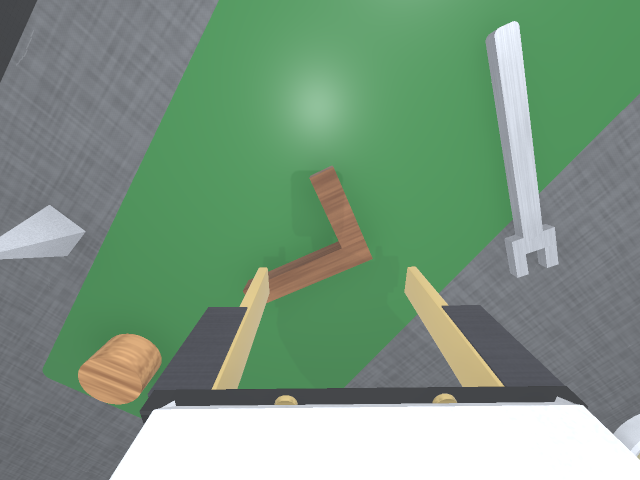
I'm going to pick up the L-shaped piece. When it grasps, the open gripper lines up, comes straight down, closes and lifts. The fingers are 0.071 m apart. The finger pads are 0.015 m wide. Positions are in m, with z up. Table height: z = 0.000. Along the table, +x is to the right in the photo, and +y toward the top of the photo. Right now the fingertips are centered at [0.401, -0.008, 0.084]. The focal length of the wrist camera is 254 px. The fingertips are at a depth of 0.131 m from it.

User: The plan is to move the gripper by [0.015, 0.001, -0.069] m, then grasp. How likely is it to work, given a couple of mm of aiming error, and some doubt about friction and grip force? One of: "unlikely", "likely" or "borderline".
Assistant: borderline

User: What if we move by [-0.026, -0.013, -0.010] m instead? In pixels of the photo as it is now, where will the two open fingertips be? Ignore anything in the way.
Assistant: [228, 292] and [352, 292]

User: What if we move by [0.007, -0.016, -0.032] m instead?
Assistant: [289, 278] and [397, 278]
